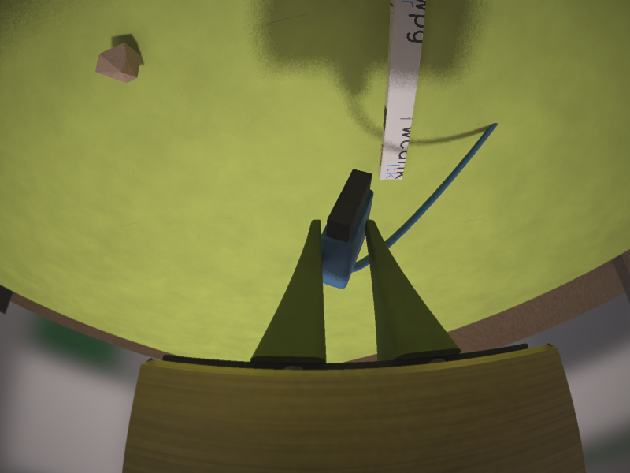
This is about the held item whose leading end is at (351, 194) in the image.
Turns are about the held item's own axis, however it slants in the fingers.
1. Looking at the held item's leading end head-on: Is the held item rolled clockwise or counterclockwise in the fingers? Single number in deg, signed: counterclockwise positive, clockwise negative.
-22
